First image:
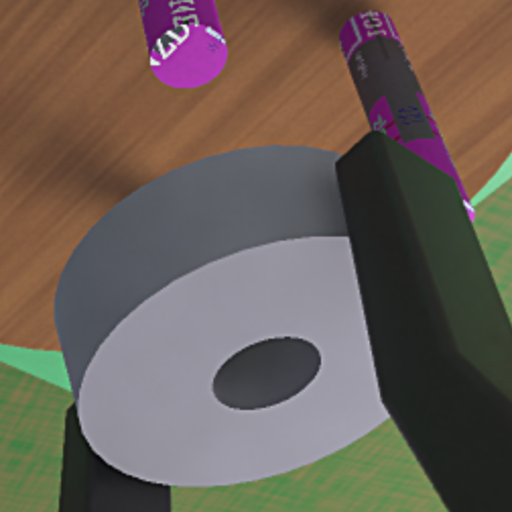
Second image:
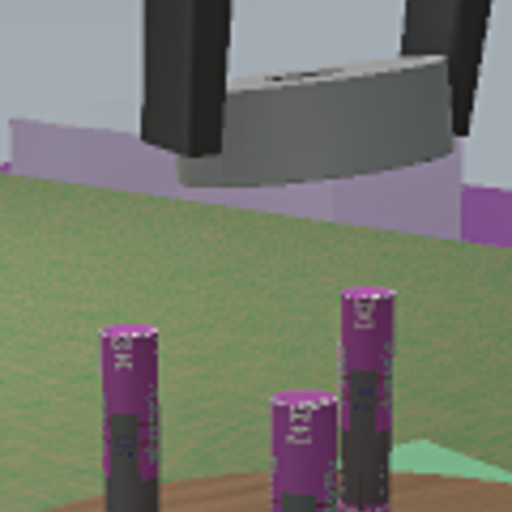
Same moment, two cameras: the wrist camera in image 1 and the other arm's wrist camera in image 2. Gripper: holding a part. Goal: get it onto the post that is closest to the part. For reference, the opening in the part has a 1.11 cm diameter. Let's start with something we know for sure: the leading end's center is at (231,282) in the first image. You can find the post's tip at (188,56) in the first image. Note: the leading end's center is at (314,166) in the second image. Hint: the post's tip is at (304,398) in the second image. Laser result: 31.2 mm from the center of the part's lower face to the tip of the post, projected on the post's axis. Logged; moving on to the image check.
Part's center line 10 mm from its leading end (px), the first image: (259,356)
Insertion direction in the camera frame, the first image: [-0.12, -0.73, 0.68]
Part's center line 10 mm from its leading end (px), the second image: (307,92)
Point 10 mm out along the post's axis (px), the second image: (305,327)
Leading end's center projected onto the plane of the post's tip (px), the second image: (312,387)
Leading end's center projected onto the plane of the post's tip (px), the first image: (189,95)

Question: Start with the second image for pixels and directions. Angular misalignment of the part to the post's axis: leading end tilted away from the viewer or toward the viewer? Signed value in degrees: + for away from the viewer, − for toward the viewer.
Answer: -3

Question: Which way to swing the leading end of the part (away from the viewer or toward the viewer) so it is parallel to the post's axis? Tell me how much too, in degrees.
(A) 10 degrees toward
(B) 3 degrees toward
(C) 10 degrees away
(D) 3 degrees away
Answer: D

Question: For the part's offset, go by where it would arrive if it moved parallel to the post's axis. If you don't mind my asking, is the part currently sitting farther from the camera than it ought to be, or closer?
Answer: farther

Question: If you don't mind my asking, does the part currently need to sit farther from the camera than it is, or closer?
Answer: closer

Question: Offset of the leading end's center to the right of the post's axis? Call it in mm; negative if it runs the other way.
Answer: 1.1

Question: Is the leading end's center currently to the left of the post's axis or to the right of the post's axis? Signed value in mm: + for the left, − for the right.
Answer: -1.1

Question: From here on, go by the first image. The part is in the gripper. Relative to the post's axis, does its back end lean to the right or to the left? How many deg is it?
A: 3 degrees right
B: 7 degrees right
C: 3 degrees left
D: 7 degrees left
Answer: B

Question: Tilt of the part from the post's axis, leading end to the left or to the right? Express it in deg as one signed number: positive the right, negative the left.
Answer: -7

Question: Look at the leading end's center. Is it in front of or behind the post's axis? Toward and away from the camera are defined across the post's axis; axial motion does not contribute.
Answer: Behind
